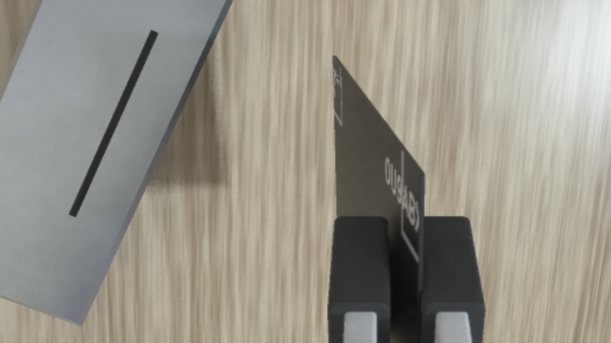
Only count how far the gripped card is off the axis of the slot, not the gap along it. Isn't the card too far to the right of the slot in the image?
Yes
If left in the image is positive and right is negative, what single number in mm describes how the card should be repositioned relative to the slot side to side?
+58.1 mm
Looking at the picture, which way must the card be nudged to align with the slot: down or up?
Up
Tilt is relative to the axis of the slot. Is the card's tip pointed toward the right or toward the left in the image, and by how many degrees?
Toward the left, 3°
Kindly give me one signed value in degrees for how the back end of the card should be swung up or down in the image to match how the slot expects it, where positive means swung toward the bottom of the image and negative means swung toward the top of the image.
-5°
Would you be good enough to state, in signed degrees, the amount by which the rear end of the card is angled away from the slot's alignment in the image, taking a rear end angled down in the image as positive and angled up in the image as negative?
+5°
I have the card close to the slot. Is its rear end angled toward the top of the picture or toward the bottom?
Bottom
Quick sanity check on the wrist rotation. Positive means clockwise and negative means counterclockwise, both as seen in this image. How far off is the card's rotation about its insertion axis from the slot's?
-29°
